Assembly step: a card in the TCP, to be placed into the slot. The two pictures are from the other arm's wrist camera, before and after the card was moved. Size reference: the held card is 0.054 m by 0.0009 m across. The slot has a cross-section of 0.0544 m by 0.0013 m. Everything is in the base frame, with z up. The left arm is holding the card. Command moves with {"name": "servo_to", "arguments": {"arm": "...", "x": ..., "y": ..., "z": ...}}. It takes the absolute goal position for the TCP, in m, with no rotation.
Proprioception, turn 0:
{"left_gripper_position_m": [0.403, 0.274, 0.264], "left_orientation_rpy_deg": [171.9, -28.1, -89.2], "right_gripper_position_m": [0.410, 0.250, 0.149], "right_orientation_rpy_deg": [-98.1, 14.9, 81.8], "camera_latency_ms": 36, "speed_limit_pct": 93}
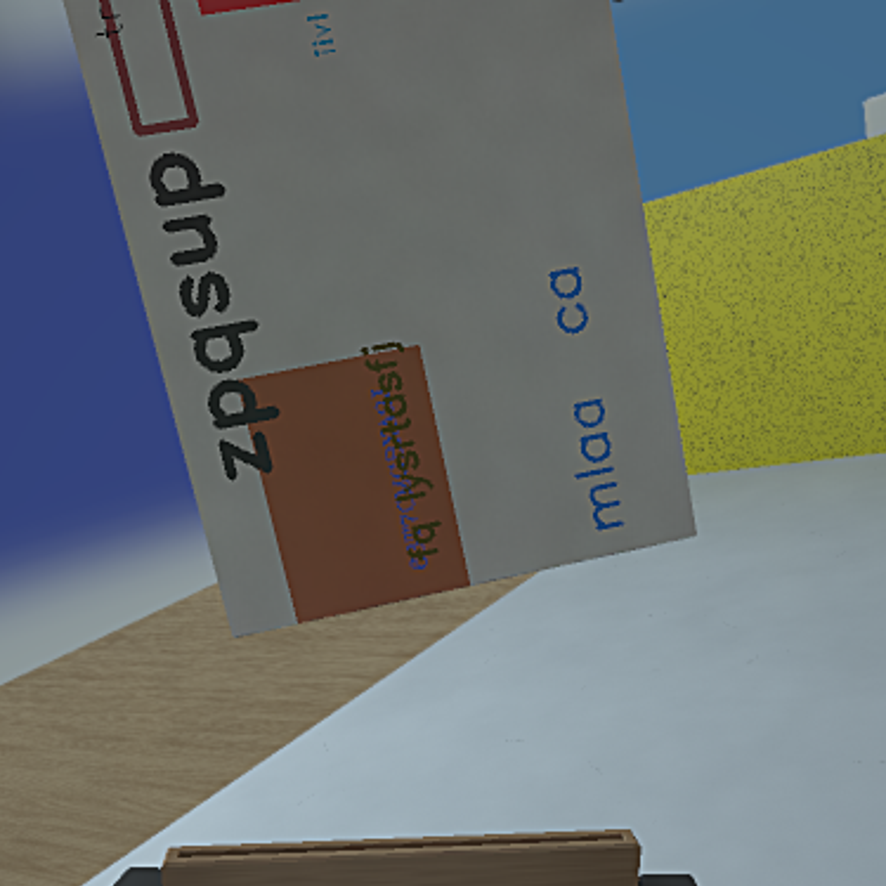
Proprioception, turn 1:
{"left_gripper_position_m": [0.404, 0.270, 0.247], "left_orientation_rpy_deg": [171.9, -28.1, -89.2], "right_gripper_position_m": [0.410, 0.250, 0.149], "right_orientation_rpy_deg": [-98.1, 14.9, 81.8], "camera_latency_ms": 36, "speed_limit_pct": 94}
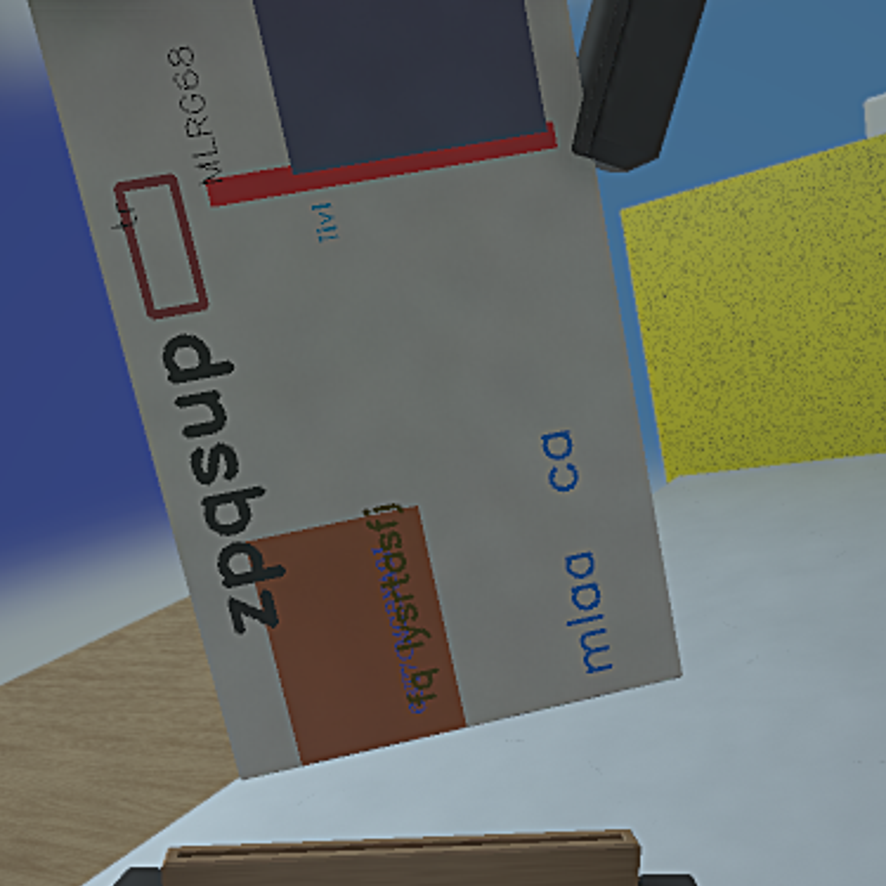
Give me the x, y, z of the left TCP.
[0.404, 0.270, 0.247]
